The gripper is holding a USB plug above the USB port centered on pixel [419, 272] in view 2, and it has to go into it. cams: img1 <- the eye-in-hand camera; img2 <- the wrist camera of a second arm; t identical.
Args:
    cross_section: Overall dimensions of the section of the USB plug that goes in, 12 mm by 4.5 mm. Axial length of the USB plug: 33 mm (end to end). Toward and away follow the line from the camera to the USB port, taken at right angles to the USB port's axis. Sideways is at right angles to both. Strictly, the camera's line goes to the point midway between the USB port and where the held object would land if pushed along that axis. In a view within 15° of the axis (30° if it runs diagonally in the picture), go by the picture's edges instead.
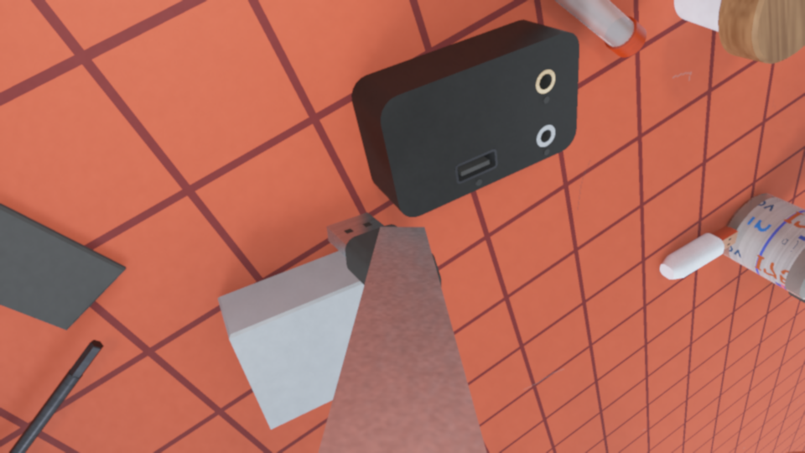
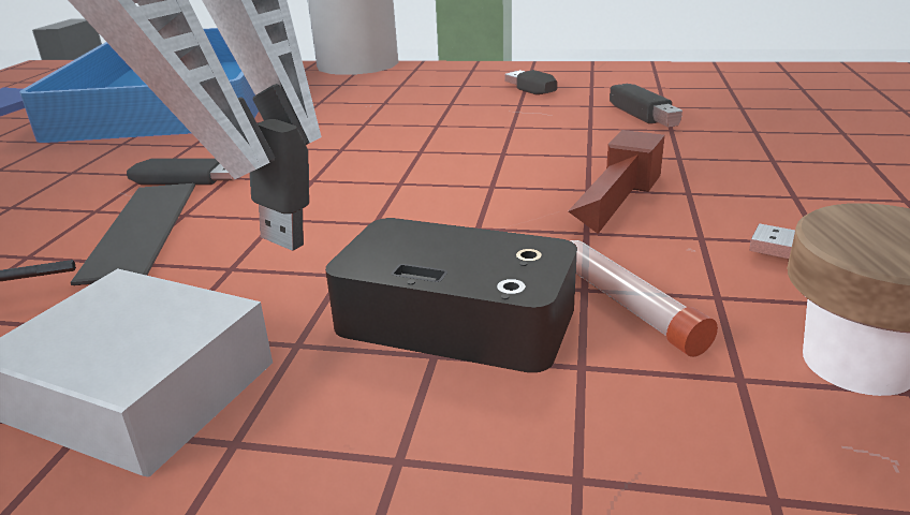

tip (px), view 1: (348, 226)
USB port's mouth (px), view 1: (476, 166)
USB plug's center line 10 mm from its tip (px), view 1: (367, 243)
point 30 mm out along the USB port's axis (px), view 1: (546, 215)
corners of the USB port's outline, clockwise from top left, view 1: (457, 167), (494, 150), (495, 165), (458, 182)
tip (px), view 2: (281, 241)
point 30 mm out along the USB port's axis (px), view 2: (411, 162)
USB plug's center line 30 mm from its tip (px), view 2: (277, 138)
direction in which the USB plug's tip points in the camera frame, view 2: [-0.09, 0.86, 0.50]
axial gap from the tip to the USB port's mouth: 2.7 mm
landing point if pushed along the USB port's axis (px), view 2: (283, 250)
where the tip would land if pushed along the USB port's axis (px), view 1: (344, 221)

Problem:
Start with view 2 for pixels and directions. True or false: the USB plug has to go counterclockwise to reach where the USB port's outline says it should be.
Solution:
True.

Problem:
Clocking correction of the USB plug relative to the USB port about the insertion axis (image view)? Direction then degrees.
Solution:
CCW 11 deg

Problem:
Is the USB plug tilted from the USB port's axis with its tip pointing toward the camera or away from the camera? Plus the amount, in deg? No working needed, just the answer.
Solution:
away, 3°

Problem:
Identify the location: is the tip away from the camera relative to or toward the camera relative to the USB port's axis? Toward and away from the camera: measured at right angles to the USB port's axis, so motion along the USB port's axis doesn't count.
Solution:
away

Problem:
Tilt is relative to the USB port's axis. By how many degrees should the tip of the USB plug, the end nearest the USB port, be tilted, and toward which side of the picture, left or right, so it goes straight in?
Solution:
7° to the right

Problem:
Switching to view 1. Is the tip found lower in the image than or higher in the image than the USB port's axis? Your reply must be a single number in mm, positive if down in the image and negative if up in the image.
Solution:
35.5

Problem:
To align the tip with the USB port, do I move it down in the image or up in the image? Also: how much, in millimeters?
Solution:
up, 35.5 mm
